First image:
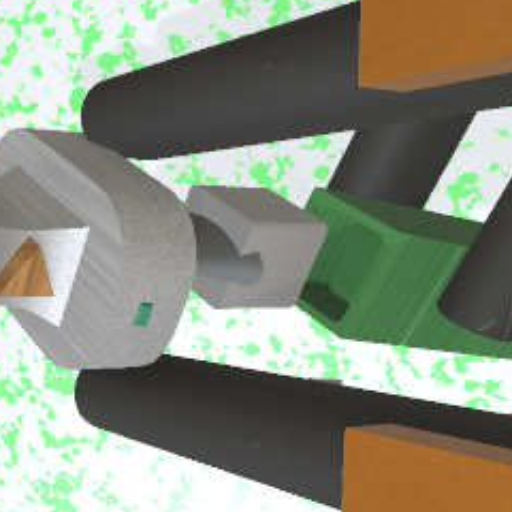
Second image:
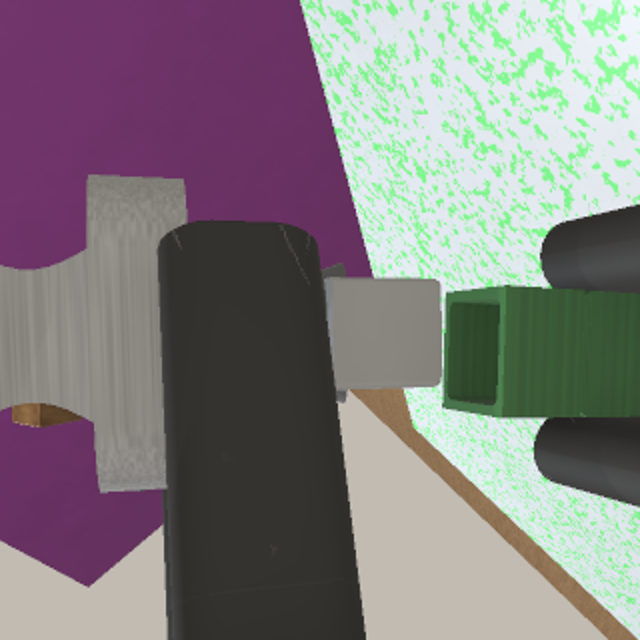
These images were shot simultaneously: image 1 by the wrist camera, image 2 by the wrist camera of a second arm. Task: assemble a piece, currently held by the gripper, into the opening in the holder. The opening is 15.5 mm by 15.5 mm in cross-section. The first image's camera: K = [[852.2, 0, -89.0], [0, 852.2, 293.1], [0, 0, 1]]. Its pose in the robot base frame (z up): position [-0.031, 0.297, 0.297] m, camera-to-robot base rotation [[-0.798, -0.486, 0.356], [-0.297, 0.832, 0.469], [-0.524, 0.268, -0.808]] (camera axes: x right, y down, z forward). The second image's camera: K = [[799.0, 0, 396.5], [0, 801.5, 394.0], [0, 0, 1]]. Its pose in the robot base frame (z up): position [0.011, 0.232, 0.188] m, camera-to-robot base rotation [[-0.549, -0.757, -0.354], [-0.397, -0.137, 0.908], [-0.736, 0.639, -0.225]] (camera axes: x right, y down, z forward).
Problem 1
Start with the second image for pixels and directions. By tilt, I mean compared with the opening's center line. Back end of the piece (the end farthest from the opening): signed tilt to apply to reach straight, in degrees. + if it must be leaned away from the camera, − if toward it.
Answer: -6°
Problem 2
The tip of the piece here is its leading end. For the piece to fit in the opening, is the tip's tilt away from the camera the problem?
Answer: No
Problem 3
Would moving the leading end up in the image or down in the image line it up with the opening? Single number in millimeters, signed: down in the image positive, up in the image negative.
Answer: 2.5
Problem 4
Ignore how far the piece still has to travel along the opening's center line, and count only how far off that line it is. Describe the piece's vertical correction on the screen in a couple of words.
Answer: Move it down
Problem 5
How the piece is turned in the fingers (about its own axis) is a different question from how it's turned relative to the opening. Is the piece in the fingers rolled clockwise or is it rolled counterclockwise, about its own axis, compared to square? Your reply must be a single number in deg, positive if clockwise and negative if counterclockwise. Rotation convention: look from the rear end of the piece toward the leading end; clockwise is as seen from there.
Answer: 27
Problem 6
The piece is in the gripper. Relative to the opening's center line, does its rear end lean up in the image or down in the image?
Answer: down
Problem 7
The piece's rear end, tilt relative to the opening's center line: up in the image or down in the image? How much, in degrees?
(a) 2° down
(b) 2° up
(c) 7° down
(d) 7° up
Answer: a
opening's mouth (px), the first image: (327, 260)
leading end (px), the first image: (280, 247)
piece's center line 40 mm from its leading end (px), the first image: (68, 243)
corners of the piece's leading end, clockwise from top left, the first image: (267, 189), (330, 226), (293, 307), (236, 265)
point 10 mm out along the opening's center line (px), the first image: (281, 252)
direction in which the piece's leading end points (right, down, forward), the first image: [0.93, -0.01, 0.37]
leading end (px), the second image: (424, 332)
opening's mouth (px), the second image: (472, 351)
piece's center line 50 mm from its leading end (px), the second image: (56, 336)
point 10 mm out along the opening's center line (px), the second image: (411, 349)
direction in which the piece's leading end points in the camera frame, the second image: [0.95, -0.03, 0.30]
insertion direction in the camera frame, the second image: [0.92, 0.00, 0.40]
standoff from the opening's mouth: 8.0 mm
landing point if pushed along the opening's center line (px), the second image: (472, 334)
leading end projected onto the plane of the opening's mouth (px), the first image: (316, 253)
